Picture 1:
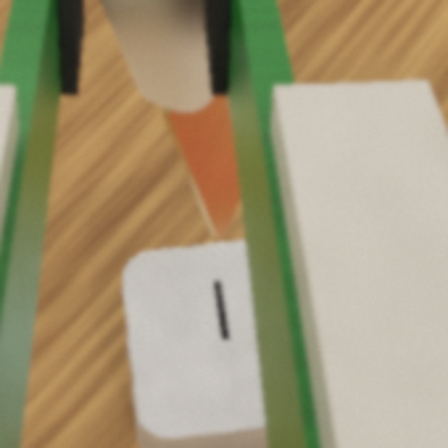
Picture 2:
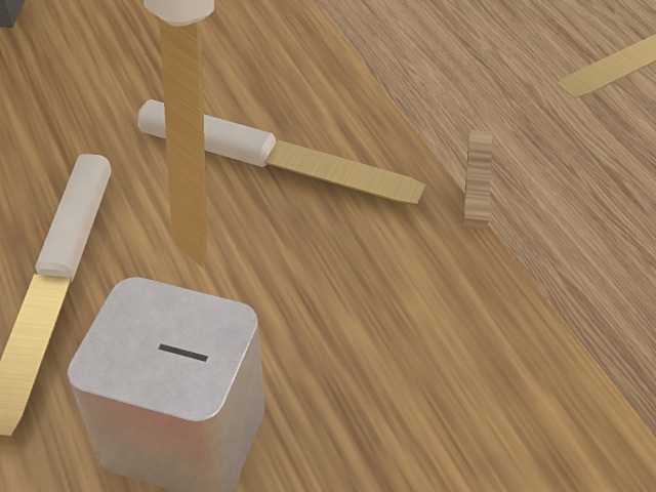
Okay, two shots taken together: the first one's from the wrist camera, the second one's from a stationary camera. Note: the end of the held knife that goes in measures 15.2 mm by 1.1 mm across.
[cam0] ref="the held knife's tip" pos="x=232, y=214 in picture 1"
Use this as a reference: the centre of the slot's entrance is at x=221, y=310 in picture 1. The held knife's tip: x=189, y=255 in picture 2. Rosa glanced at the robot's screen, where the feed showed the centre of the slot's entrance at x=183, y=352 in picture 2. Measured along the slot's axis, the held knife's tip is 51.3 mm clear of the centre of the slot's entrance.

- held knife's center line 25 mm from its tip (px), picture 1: x=219, y=174
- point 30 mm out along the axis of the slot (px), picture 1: x=229, y=277
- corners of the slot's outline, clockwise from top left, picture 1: x=212, y=281, x=221, y=280, x=230, y=339, x=221, y=340
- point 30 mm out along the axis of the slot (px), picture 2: x=171, y=295
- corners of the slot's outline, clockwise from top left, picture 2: x=160, y=343, x=208, y=356, x=205, y=361, x=157, y=349
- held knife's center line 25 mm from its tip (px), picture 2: x=186, y=181
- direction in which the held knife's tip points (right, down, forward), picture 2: [-0.06, 0.76, 0.64]
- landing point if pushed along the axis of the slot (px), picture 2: x=206, y=360
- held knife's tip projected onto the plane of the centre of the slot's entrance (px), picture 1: x=218, y=280
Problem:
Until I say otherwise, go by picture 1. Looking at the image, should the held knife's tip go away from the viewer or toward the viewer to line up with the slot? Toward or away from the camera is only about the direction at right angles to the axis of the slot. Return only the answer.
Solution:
toward
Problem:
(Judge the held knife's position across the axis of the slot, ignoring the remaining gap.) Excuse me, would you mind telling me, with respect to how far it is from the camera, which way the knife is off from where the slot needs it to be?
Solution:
Too far from the camera
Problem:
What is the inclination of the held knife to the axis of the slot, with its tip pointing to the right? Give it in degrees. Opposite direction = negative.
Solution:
9.6
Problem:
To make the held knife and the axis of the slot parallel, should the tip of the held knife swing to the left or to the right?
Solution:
left
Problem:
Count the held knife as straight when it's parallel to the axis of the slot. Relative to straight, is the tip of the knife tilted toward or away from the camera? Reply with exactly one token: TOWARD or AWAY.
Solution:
AWAY
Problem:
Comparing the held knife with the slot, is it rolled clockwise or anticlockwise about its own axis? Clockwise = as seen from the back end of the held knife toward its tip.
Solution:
clockwise
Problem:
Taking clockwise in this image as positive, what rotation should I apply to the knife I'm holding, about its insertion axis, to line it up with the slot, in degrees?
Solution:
-32.2°
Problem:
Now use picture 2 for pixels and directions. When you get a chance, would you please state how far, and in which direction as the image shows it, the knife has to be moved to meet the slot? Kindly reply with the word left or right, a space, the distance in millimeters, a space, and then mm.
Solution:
left 6.9 mm
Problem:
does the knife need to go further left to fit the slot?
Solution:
yes
